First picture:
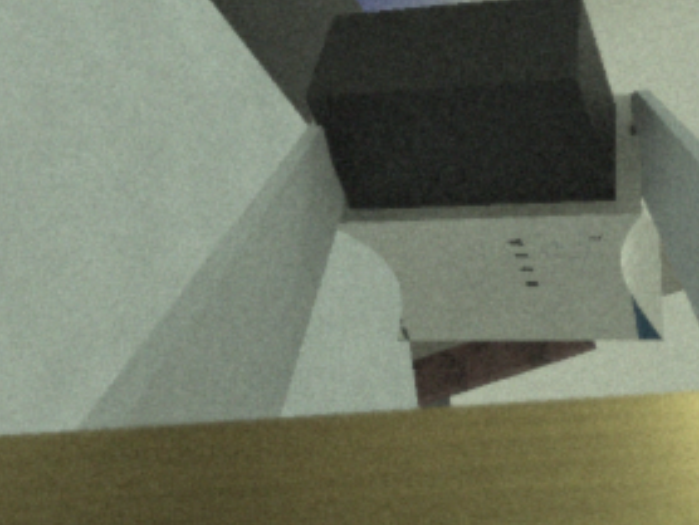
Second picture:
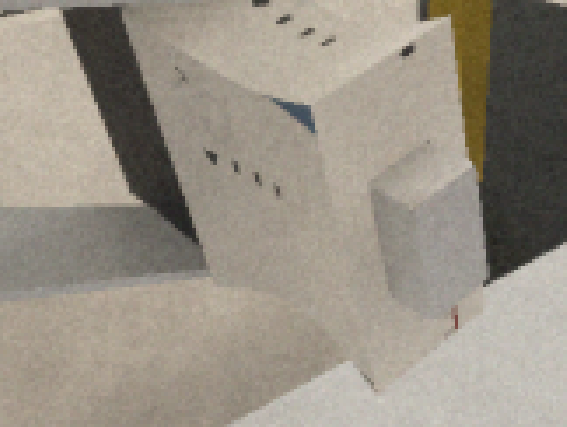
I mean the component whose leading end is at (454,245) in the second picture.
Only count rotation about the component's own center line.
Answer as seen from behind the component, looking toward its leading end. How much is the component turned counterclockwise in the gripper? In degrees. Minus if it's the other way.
-9
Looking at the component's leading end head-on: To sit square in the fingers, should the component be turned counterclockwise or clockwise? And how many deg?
Clockwise, 9°
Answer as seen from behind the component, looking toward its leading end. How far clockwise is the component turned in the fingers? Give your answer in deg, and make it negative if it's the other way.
9
